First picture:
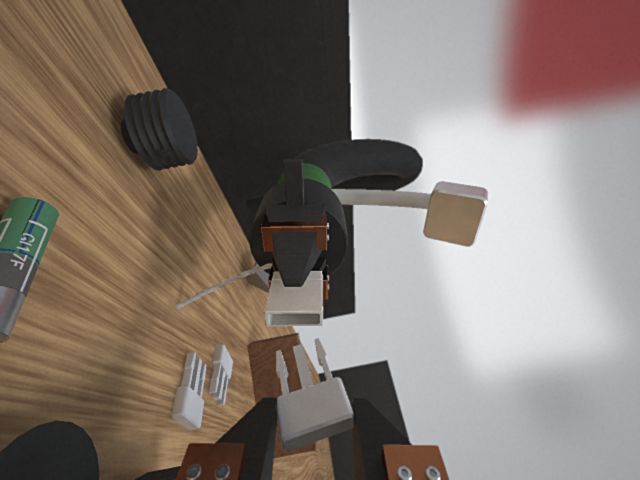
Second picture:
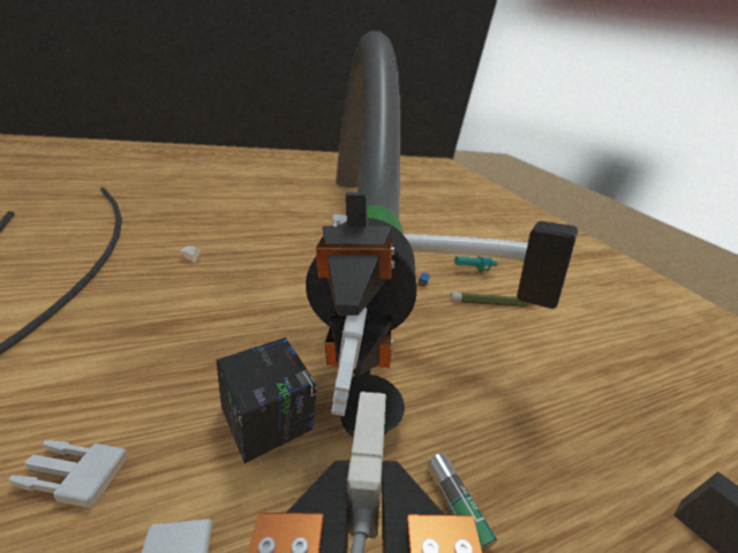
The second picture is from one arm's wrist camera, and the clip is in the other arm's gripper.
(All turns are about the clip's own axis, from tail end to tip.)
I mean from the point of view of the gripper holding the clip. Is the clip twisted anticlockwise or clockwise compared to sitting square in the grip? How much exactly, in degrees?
anticlockwise, 11°

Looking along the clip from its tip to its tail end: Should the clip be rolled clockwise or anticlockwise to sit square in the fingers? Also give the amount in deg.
anticlockwise, 11°
